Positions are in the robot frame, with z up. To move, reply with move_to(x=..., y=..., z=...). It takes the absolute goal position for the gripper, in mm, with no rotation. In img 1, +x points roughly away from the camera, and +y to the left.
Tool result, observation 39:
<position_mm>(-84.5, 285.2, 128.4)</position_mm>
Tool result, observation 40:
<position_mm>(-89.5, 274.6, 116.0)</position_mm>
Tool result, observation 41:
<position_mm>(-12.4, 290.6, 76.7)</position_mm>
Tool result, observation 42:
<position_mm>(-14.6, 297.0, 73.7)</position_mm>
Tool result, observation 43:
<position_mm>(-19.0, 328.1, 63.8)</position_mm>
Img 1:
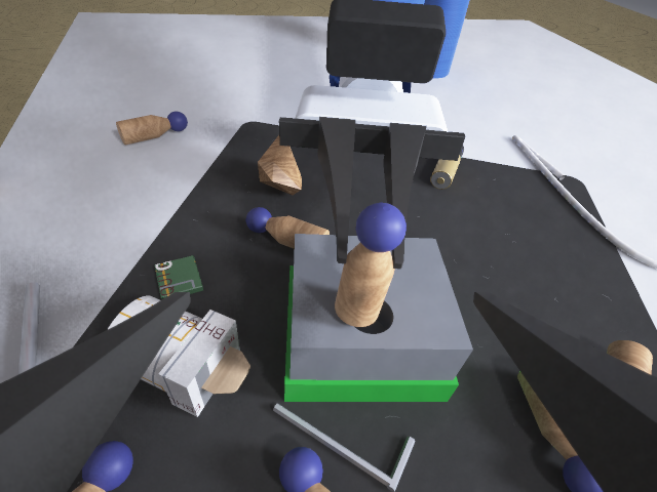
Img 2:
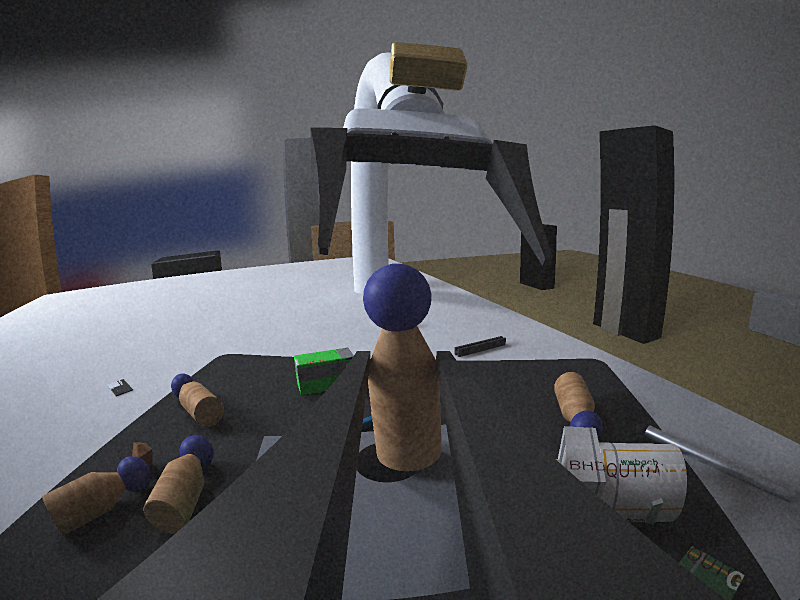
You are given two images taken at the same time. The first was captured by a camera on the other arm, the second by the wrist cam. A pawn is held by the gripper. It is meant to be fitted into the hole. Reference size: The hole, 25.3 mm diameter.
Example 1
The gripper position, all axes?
(-19.0, 328.1, 63.8)
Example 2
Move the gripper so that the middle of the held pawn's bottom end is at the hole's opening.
move_to(x=-18.3, y=320.4, z=60.2)
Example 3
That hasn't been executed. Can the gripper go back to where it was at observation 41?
move_to(x=-12.4, y=290.6, z=76.7)
